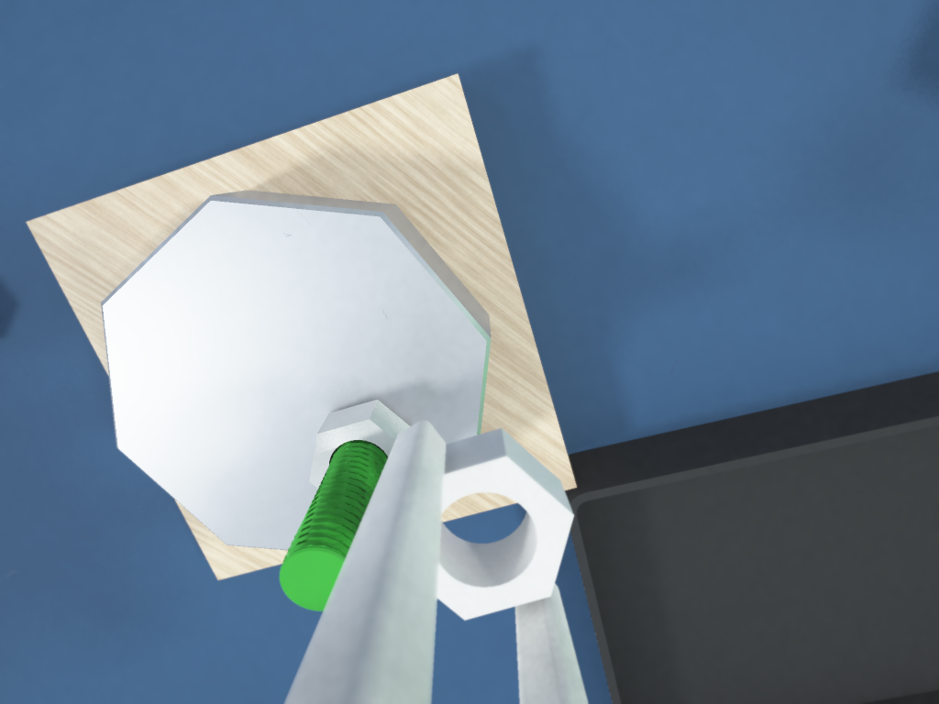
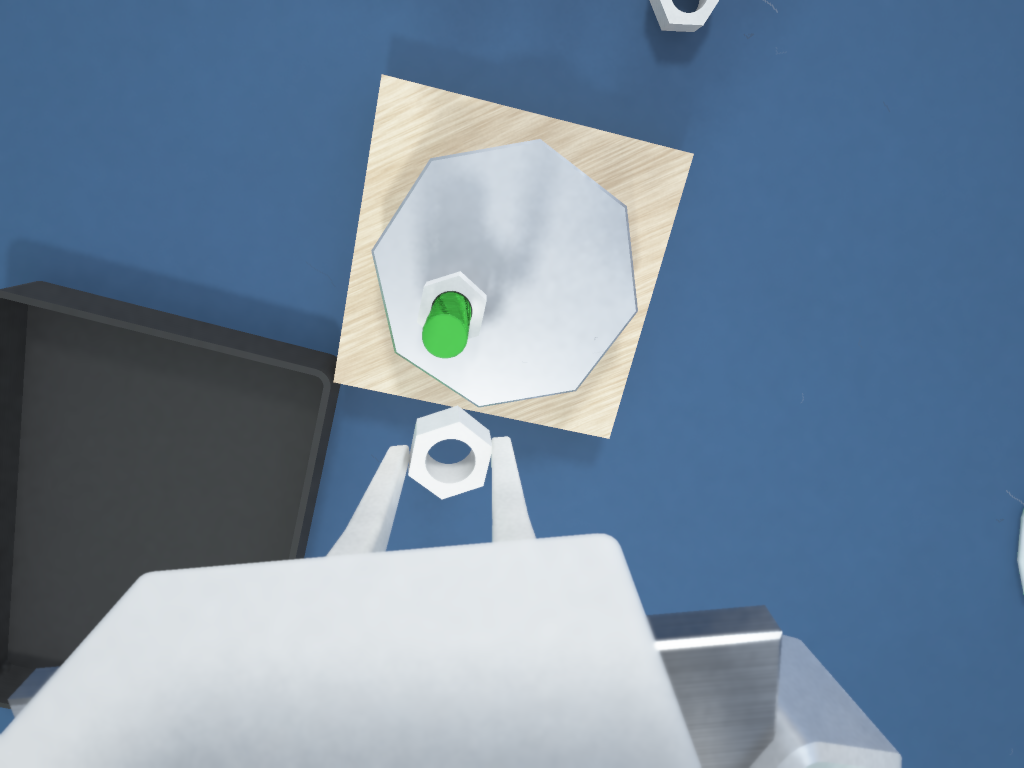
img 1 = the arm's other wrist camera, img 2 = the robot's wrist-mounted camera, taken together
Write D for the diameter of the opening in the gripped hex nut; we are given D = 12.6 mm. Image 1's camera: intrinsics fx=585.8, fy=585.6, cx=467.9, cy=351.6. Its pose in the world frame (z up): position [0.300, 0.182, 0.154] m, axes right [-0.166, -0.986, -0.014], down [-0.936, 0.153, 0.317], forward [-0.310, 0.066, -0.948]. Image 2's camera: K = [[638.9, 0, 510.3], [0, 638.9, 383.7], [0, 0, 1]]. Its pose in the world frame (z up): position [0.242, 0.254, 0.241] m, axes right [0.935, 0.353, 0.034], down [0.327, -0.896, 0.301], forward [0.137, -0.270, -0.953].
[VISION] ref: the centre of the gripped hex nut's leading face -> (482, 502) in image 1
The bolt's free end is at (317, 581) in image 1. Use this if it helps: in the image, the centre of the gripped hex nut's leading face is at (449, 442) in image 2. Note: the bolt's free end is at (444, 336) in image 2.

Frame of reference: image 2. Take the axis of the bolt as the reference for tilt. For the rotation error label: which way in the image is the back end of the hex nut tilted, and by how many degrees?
Right, 6°

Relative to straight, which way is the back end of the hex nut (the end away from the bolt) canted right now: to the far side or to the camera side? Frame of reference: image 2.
Far side

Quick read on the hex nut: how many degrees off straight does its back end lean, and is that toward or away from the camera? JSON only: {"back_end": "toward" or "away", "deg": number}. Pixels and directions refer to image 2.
{"back_end": "away", "deg": 3}

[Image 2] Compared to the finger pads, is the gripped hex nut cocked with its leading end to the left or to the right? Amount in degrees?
Left, 5°

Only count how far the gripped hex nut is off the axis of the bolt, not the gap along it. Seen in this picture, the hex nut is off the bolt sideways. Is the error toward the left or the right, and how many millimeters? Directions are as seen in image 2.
Toward the right, 6.4 mm

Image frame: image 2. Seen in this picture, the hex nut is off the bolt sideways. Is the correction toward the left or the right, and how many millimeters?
Toward the left, 6.4 mm

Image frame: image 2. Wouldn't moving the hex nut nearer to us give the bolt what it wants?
Yes
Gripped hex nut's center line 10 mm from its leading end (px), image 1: (484, 539)
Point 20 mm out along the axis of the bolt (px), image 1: (272, 700)
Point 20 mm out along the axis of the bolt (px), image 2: (438, 357)
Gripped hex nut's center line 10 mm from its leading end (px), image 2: (450, 461)
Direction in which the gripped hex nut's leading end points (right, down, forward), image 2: [-0.12, -0.37, 0.92]
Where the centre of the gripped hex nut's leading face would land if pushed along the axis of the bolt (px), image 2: (449, 440)
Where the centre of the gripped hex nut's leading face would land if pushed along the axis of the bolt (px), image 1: (482, 496)
